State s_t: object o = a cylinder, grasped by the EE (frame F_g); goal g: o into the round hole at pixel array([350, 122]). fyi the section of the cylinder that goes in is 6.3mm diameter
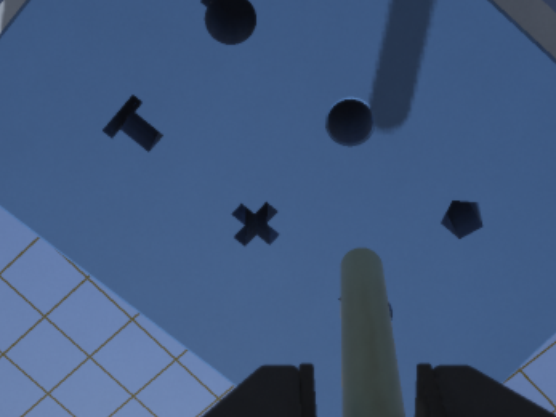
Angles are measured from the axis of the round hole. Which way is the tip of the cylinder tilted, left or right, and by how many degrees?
Right, 2 degrees

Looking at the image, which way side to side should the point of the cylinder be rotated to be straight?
Left

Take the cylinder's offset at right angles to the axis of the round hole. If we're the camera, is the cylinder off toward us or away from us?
away from us

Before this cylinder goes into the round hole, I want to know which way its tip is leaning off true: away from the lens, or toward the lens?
Away from the lens
